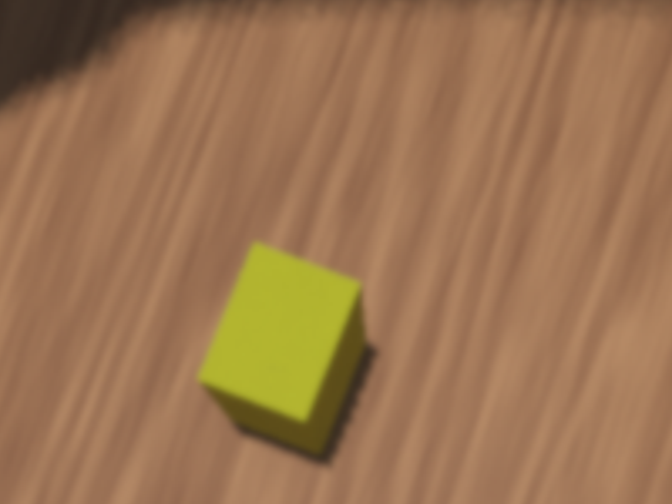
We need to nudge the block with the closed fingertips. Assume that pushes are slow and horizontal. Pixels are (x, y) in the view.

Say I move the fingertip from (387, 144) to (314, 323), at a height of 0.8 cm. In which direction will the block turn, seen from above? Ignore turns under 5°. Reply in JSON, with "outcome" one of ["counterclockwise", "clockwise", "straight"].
{"outcome": "straight"}
